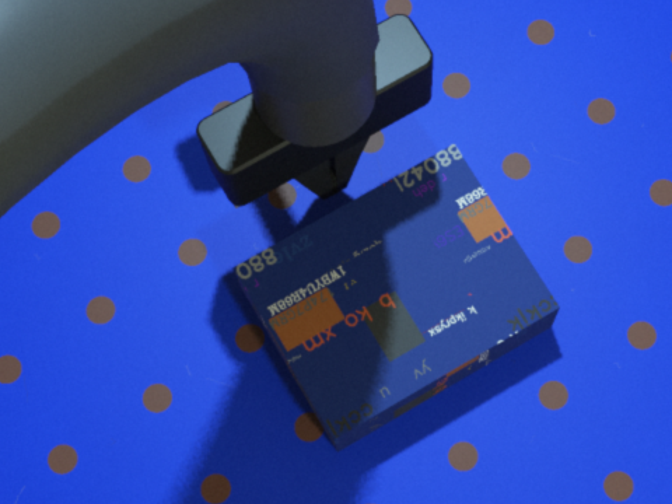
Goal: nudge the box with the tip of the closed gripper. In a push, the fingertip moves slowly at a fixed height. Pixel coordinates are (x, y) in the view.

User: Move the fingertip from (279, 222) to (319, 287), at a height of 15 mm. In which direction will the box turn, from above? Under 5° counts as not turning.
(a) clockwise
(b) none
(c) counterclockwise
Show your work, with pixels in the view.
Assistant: In the view, it goes mostly down.
The center of mass is at (396, 297).
The push's line passes left of the center of mass.
Pushing down, left of the center of mass, turns it counterclockwise.
Answer: c
